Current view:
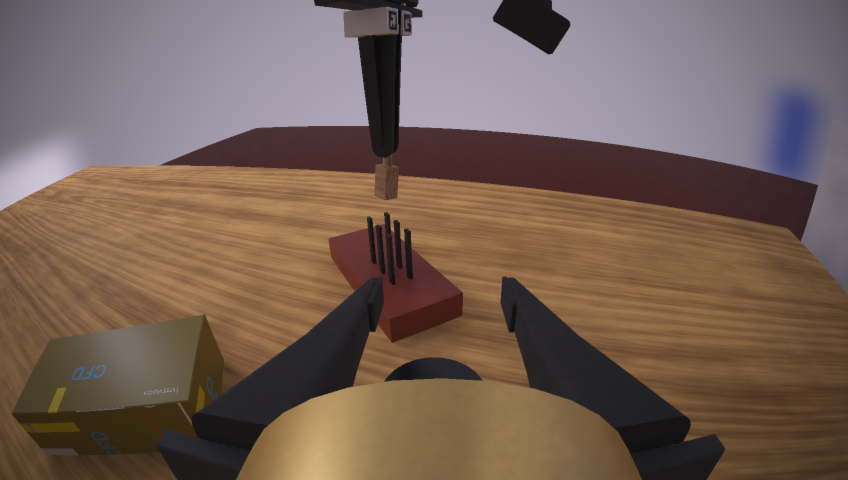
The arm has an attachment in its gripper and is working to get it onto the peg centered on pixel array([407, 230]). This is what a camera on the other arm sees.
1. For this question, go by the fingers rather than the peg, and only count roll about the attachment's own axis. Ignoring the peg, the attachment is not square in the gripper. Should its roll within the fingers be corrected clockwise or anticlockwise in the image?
Anticlockwise
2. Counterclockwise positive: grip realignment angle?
+29.0°
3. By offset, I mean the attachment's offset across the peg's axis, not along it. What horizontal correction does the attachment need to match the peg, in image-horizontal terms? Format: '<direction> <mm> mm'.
right 13.6 mm
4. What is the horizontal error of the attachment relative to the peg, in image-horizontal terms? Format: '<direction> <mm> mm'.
left 13.6 mm
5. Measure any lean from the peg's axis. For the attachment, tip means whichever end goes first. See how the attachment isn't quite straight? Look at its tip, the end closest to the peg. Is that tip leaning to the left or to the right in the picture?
Left
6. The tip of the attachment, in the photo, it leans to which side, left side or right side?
left
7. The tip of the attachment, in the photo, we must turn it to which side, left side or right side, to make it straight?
right
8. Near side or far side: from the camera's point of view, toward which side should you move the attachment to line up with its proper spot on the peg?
Near side
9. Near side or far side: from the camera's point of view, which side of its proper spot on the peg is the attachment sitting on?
Far side
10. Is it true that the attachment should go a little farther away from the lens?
No
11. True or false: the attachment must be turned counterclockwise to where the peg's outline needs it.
False
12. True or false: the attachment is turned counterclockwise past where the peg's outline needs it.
True
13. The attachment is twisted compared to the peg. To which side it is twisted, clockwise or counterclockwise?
Counterclockwise
